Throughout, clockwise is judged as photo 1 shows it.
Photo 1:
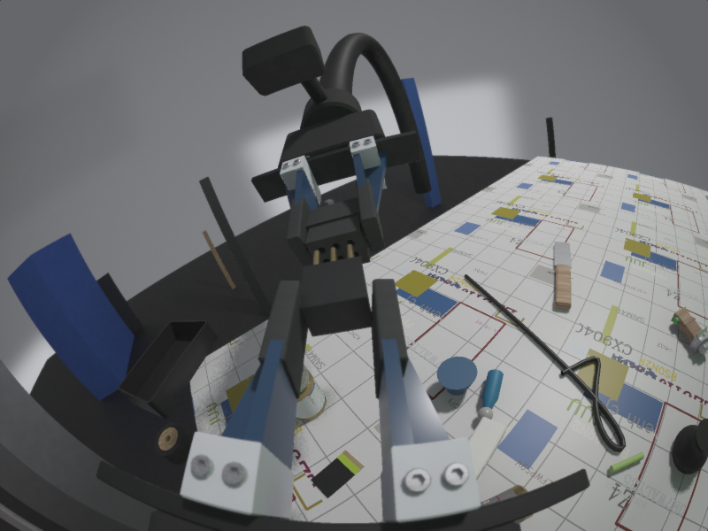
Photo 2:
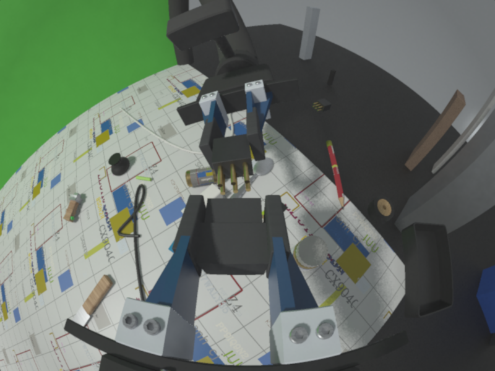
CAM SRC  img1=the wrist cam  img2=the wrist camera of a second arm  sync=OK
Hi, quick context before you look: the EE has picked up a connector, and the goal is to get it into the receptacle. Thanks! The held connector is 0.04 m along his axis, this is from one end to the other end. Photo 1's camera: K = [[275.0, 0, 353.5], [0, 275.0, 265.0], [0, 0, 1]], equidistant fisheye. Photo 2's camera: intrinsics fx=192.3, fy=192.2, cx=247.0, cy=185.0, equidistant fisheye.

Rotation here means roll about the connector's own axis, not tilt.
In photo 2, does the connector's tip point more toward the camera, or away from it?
Toward
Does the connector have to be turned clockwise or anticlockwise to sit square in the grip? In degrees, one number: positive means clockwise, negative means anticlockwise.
8.4
